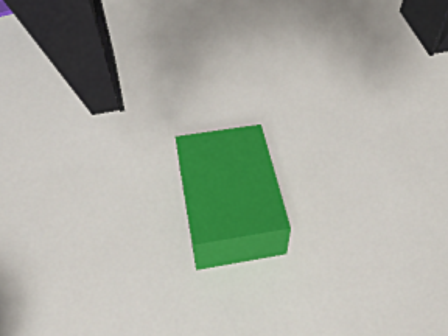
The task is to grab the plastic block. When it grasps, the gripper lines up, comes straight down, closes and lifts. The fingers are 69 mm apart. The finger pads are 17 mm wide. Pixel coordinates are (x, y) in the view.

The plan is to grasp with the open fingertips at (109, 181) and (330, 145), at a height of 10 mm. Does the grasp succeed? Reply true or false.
true
